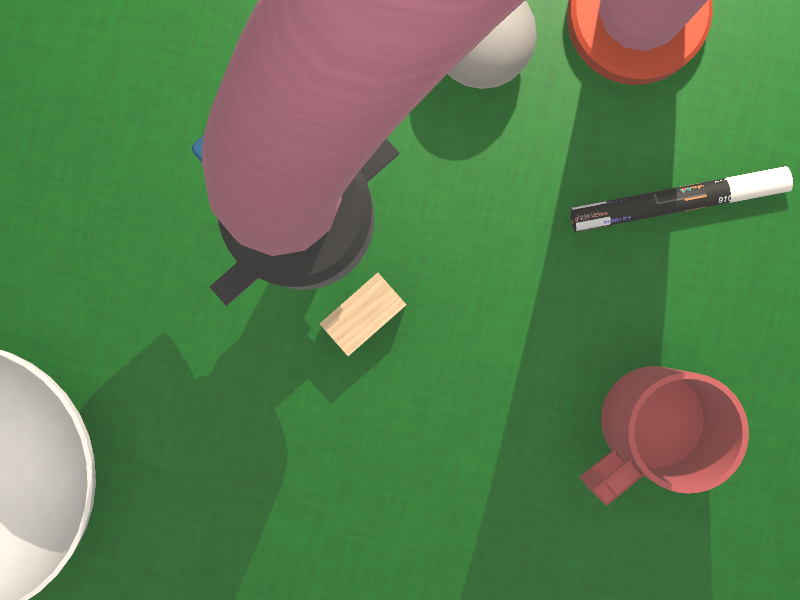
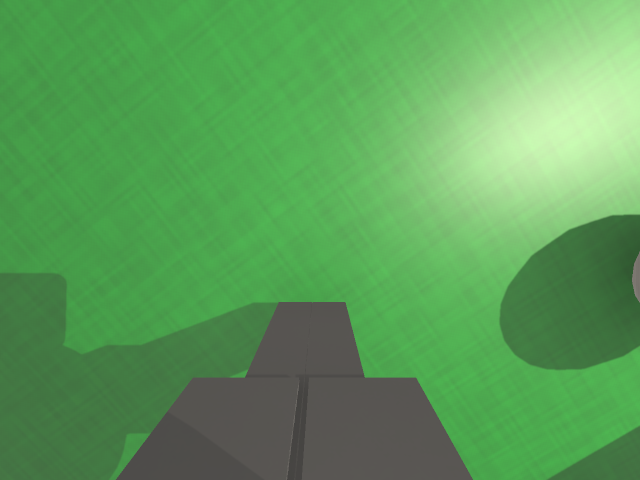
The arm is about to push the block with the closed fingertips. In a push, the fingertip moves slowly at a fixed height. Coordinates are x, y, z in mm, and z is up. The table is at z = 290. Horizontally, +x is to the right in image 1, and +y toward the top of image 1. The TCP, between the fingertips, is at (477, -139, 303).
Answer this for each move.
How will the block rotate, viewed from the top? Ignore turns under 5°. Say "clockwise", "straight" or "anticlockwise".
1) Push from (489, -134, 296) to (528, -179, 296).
clockwise
